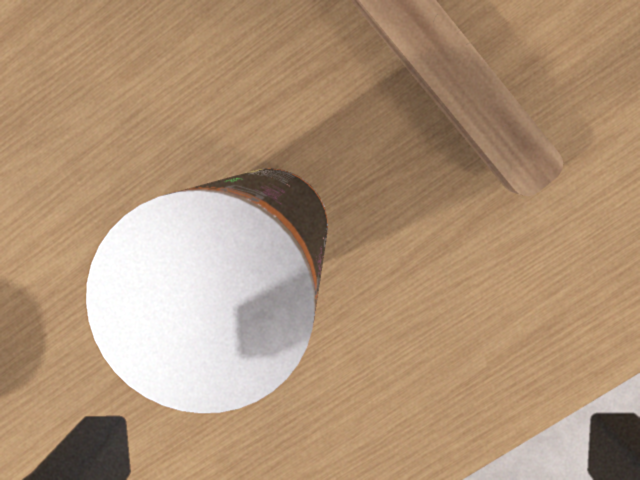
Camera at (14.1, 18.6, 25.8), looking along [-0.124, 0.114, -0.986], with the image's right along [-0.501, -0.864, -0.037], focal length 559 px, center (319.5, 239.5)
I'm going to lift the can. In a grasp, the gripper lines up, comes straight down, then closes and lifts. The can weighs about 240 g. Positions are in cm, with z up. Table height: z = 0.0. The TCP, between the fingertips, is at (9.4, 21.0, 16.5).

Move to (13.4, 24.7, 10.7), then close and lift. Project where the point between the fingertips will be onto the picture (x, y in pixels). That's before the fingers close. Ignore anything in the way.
(160, 278)

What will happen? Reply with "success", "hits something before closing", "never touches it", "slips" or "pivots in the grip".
hits something before closing

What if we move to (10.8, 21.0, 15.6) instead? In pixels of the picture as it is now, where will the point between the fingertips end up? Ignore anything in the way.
(317, 360)

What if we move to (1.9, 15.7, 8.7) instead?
(605, 432)

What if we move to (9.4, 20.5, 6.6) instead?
(358, 291)
